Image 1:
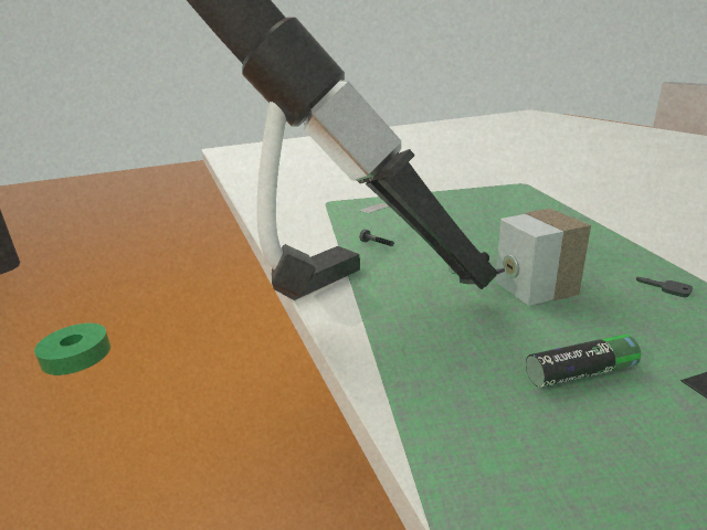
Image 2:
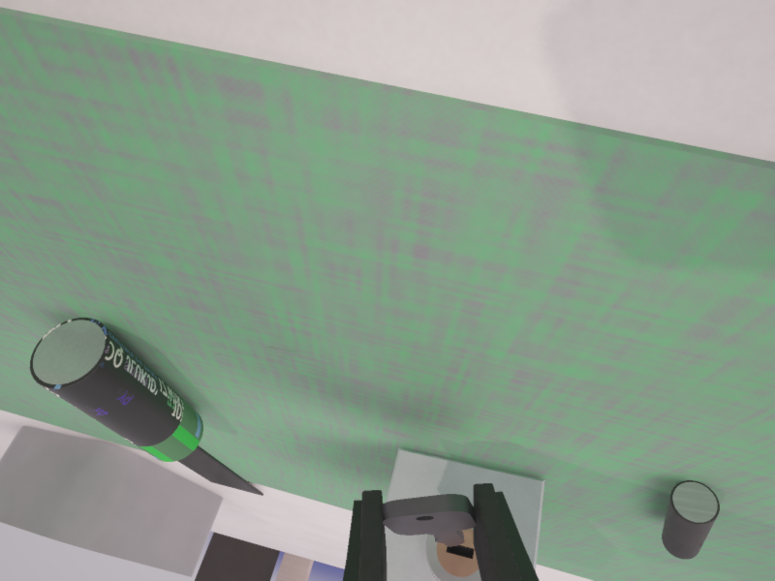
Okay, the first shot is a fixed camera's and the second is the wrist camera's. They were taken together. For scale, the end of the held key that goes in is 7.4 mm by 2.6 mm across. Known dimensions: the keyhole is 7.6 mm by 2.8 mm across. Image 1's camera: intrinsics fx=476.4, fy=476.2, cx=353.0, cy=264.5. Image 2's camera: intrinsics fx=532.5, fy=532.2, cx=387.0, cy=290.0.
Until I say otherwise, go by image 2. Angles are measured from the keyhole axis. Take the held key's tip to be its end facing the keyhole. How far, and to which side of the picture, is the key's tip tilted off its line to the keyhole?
7° to the right

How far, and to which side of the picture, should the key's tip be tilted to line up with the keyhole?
7° to the left

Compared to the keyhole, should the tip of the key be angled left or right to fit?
Left.

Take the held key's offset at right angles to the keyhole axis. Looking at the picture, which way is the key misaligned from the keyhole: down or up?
Up

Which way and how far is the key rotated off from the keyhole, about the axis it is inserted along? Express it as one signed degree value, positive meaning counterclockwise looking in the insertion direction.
+18°

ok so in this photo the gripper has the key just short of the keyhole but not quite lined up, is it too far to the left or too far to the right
too far to the left

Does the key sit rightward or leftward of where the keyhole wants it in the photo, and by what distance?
Leftward, 1.8 mm

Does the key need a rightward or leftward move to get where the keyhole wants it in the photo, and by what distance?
Rightward, 1.8 mm
